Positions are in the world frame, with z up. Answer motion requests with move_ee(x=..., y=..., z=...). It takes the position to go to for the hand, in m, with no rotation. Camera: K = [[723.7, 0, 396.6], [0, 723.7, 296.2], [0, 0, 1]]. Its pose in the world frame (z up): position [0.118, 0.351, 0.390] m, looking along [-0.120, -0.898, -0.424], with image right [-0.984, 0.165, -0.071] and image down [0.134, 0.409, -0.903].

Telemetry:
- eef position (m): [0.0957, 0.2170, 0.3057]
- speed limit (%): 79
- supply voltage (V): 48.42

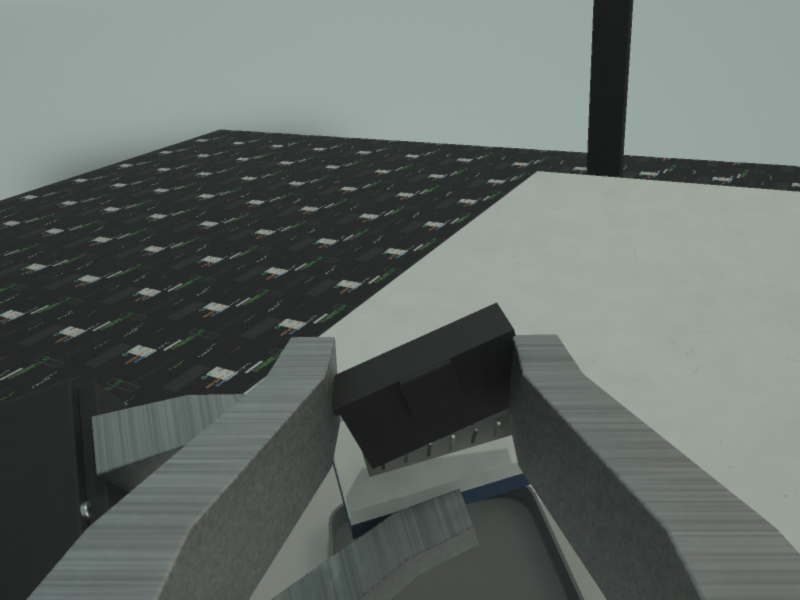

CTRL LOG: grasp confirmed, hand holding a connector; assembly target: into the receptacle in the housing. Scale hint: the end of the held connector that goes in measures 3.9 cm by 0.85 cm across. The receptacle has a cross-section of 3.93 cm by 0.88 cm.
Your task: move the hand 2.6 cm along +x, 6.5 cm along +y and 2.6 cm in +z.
move_ee(x=0.1217, y=0.2820, z=0.3317)
